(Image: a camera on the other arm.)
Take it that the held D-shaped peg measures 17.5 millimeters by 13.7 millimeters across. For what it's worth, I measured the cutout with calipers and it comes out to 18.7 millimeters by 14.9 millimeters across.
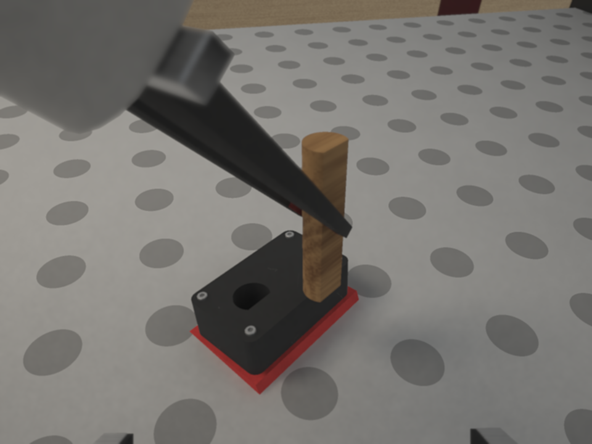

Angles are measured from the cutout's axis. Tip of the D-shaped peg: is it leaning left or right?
Left.

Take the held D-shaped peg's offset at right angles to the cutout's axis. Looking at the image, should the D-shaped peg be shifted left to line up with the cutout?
Yes

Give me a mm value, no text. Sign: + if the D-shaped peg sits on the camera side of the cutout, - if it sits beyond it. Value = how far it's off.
10.7
